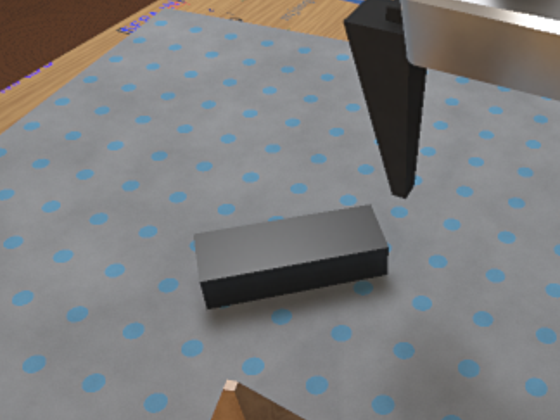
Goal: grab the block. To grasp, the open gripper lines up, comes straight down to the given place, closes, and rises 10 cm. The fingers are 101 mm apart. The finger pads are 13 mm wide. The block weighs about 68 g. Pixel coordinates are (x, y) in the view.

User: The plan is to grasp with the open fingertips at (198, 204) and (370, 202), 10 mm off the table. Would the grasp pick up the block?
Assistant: No
